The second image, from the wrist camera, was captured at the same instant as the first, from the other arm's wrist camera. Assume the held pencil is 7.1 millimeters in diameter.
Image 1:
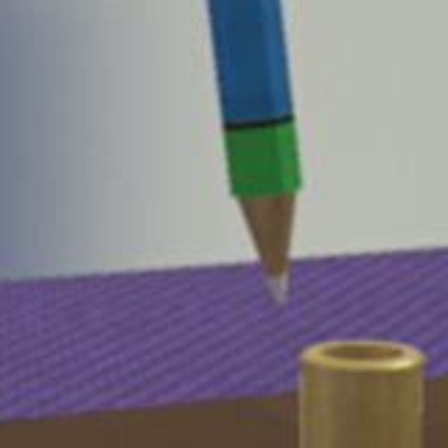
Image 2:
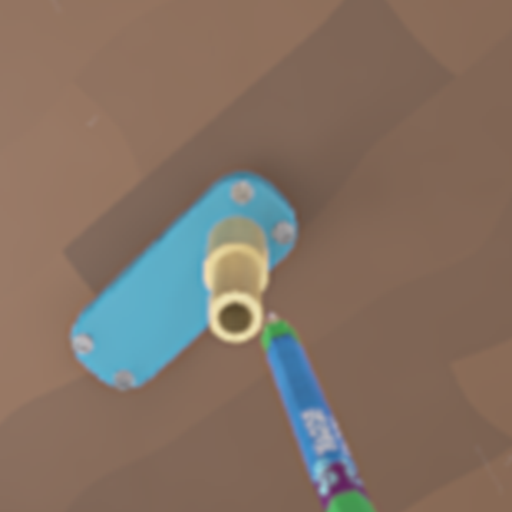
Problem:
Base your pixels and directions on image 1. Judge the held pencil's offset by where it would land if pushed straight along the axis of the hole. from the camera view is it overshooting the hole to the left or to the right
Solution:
to the left
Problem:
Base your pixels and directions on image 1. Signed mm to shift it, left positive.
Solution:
-8.1 mm
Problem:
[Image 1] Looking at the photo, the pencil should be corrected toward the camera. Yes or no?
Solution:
No
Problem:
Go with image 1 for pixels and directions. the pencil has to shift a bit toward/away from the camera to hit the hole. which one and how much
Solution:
away, 1.4 mm
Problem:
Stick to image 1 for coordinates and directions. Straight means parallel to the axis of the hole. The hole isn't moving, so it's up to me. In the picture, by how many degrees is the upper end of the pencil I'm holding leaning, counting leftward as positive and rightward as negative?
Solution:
8°
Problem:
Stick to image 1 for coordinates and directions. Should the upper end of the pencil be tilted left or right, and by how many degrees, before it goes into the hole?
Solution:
Right, 8 degrees
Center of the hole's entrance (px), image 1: (362, 352)
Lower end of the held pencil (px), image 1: (279, 302)
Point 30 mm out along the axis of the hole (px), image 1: (368, 43)
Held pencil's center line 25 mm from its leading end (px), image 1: (249, 44)
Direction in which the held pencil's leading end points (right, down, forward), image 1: [0.14, 0.97, 0.21]
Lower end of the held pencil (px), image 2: (269, 313)
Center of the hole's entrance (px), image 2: (235, 318)
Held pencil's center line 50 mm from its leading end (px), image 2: (315, 429)
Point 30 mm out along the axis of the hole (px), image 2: (234, 379)
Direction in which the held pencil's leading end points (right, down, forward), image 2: [-0.16, -0.28, 0.95]
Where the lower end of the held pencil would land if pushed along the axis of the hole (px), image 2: (268, 304)
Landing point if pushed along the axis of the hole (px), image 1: (279, 354)
